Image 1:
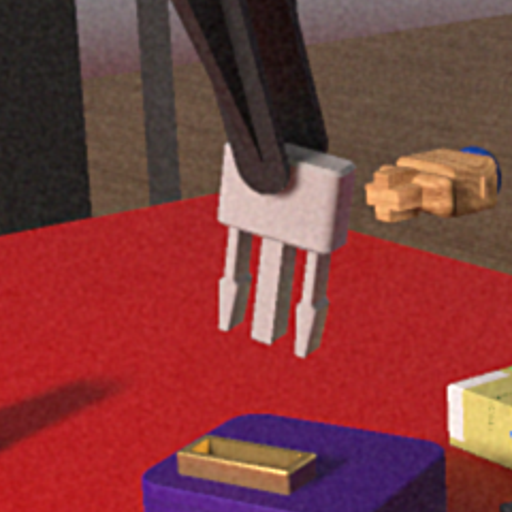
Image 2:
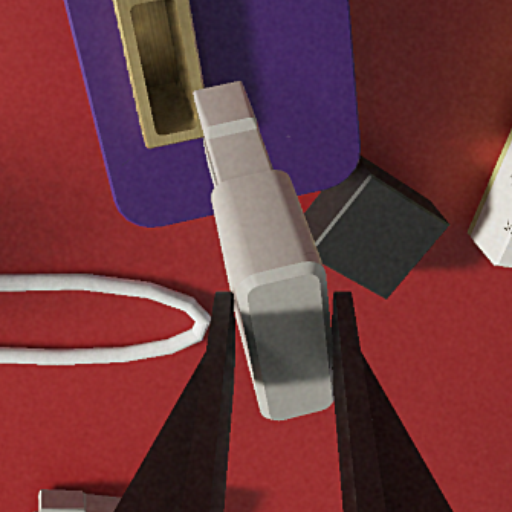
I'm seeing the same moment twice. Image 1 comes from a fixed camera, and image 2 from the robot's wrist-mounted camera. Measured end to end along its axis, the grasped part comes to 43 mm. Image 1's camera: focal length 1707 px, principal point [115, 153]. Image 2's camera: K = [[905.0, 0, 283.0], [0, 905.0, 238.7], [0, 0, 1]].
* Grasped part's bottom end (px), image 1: [268, 337]
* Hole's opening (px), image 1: [245, 452]
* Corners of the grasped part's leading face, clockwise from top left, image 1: [218, 328], [234, 317], [320, 346], [304, 357]
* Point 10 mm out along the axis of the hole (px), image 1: [243, 410]
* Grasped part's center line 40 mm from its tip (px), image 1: [288, 167]
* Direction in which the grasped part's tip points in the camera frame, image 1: [-0.08, 0.94, 0.33]
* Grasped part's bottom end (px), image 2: [228, 143]
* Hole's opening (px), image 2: [165, 69]
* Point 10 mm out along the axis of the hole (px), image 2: [173, 89]
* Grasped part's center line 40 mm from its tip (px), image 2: [286, 332]
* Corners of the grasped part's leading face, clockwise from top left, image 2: [192, 91], [242, 80], [259, 190], [215, 200]
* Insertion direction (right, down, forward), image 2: [-0.24, -0.49, 0.84]
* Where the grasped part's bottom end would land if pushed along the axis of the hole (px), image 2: [201, 85]
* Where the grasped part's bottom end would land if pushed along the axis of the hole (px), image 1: [275, 447]

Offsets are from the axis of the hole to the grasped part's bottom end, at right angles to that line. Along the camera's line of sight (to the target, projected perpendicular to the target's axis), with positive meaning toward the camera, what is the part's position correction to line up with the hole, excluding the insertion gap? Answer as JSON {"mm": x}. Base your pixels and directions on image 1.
{"mm": 2.6}

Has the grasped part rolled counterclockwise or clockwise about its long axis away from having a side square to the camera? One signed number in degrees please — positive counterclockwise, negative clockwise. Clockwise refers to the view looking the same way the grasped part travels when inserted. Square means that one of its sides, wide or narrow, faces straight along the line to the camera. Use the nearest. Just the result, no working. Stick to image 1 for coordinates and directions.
-26

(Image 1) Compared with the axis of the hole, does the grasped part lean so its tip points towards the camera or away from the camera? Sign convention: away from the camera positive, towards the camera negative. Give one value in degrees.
8

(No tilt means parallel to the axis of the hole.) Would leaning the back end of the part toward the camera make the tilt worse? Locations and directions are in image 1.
Yes

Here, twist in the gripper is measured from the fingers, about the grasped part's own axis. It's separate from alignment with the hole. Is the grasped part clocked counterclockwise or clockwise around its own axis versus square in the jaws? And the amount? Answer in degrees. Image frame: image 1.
Counterclockwise, 6 degrees

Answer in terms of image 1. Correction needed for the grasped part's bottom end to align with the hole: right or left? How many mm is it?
Left, 6.6 mm

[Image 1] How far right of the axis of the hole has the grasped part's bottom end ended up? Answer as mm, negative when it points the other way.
6.6

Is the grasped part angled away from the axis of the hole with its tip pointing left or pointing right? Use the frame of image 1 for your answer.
Left

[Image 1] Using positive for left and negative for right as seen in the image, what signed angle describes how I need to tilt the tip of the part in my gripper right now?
-9°

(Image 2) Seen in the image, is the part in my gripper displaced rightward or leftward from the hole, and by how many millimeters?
Rightward, 4.7 mm
